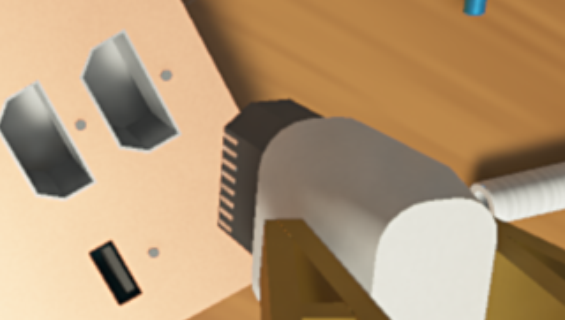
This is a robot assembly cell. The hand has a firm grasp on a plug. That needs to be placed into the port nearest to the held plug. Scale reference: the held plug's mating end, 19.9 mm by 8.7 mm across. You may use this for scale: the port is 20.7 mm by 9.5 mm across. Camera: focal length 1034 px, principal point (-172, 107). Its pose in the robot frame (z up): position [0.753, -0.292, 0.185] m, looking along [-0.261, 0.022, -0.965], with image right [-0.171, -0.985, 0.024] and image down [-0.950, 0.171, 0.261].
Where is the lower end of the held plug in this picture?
(251, 173)
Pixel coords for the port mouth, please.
(126, 98)
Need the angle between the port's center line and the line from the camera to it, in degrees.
23
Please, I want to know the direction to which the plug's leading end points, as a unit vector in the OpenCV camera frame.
[-0.11, -0.29, 0.95]
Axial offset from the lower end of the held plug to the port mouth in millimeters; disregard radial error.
41 mm
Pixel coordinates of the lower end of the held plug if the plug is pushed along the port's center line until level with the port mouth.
(149, 95)
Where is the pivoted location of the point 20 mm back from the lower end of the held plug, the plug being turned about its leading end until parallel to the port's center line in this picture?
(325, 230)
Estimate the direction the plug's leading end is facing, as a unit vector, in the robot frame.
[0.05, 0.08, -1.00]
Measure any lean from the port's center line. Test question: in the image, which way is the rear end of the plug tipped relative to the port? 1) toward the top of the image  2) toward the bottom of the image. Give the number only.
2
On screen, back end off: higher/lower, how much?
Lower, 2°
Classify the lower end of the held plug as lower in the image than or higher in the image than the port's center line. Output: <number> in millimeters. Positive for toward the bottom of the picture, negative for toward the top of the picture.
0
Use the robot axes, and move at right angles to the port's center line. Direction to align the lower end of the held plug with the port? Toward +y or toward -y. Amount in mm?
4 mm +y
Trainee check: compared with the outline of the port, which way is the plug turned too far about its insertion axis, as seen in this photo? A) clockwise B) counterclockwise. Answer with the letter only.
A
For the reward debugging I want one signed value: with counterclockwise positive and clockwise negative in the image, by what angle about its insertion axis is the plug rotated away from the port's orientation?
-28°
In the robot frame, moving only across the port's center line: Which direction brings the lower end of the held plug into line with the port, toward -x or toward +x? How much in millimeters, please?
0 mm
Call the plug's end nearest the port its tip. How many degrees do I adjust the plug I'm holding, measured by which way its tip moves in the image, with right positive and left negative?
5°
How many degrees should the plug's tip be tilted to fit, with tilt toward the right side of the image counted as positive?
5°
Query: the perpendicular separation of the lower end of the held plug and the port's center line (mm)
4
